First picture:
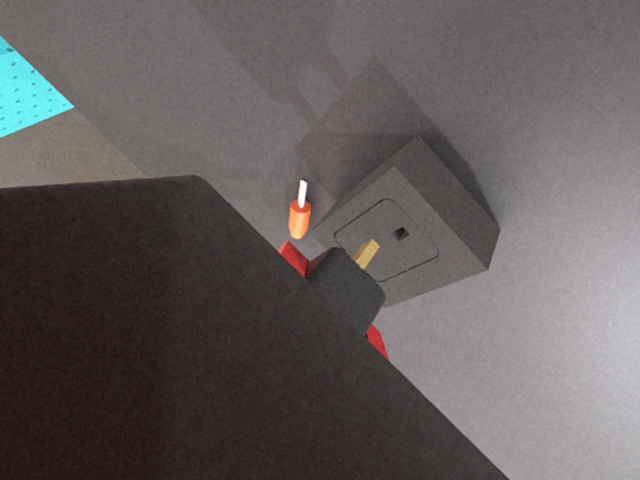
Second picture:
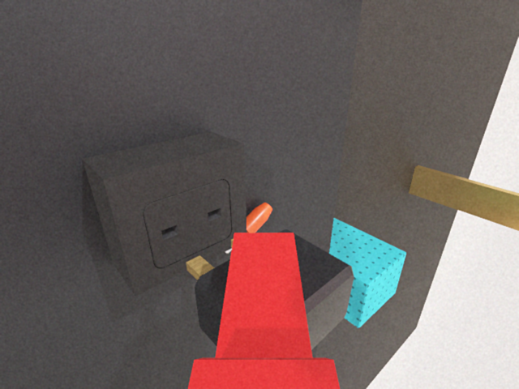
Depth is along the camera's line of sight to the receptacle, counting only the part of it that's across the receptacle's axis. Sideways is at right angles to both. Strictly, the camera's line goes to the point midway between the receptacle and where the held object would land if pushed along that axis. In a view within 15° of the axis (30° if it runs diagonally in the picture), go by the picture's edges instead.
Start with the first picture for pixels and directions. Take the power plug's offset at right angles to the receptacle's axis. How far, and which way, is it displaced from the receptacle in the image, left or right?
7.3 mm left
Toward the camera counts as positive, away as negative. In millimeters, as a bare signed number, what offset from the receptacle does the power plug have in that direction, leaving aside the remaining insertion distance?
1.2
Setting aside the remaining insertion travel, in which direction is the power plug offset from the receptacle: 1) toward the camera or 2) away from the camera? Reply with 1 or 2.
1
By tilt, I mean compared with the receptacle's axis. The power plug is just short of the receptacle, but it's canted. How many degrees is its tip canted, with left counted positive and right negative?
-2°
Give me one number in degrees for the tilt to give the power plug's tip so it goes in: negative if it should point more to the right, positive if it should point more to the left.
+2°
